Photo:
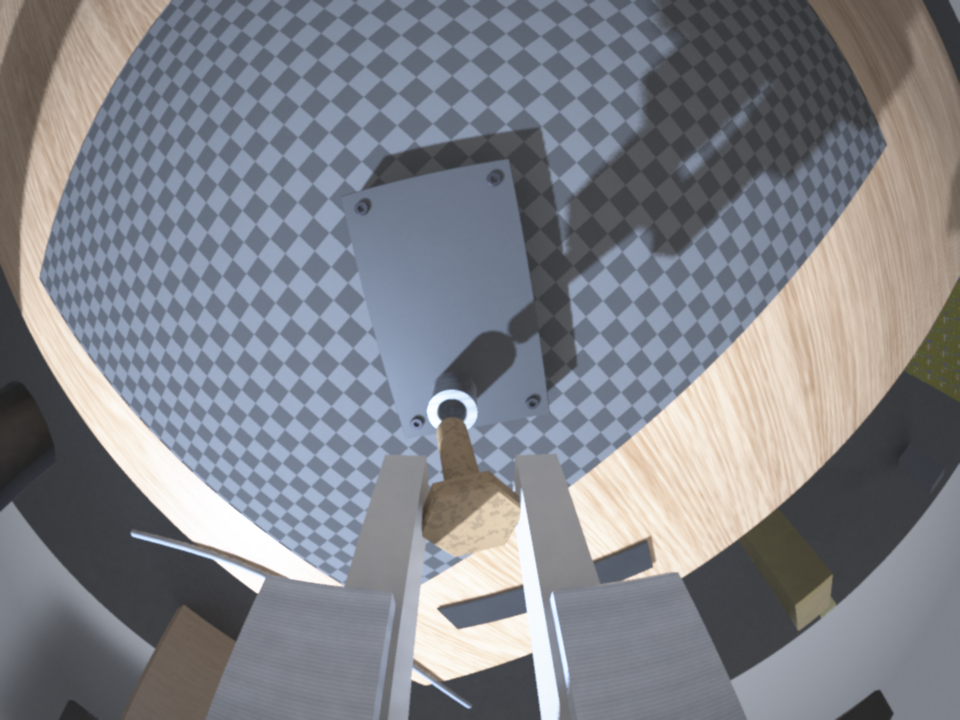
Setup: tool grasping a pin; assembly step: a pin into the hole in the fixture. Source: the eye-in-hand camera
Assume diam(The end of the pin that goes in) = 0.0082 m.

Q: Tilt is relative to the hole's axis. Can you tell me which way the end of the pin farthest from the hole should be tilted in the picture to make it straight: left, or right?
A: Left
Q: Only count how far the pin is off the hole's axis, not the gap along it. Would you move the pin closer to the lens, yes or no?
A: Yes
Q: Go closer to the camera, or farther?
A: Closer.
